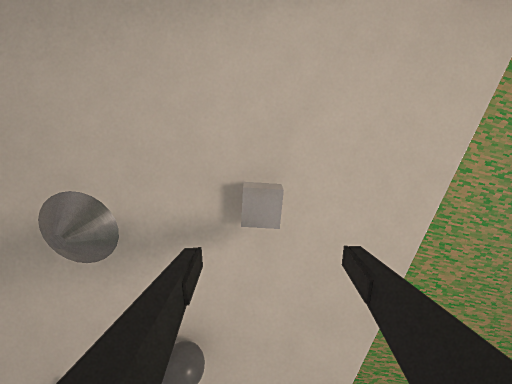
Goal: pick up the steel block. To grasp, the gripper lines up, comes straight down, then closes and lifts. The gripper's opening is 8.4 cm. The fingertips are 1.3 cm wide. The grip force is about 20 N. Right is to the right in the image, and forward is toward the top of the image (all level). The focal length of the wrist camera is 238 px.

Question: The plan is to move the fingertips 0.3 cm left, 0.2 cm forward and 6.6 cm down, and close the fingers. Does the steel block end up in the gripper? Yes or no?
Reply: Yes

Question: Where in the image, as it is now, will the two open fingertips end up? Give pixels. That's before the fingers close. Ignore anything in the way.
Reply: (215, 213) and (312, 212)

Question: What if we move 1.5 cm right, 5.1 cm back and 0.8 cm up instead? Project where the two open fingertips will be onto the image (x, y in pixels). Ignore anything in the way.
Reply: (228, 334) and (362, 333)

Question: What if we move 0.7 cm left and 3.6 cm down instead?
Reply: (203, 230) and (316, 229)
